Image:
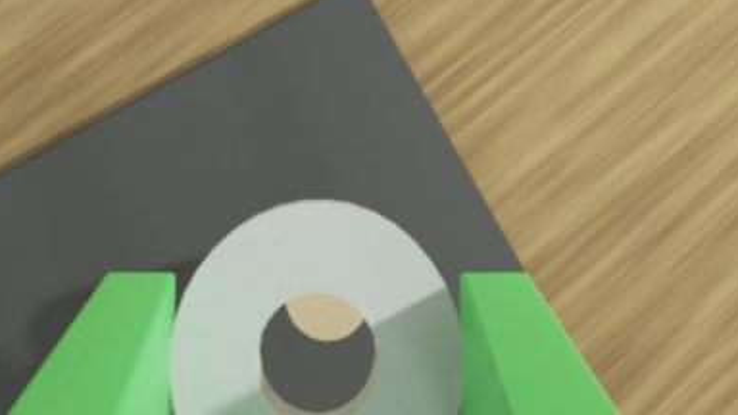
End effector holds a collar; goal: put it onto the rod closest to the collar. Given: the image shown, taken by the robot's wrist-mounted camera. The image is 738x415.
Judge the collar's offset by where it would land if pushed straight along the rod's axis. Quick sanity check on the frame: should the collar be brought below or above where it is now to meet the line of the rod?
Above
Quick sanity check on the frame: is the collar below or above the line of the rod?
Below
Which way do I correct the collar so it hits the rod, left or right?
right
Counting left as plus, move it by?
-1.3 mm
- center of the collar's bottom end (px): (317, 348)
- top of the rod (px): (327, 293)
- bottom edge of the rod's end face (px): (327, 340)
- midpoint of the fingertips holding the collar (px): (317, 358)
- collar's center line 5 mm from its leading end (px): (317, 358)
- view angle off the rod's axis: 9°
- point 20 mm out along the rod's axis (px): (328, 321)
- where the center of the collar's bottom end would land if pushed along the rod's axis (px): (318, 315)
